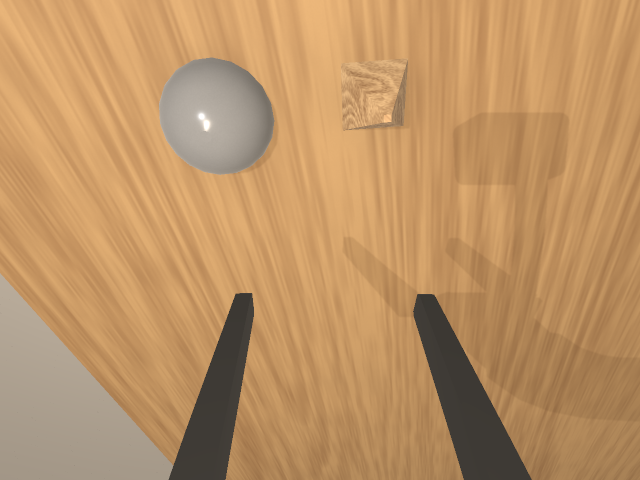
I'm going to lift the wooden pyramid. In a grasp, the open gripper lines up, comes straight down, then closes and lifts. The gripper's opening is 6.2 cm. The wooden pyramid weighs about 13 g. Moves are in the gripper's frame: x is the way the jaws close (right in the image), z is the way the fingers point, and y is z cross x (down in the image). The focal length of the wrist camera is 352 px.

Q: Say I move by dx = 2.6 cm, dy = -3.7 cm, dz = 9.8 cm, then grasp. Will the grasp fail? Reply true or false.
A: false

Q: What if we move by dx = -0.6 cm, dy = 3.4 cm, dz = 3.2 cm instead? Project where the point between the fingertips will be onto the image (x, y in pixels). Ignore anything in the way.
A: [315, 306]

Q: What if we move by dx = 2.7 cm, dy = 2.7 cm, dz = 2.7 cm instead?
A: [385, 303]
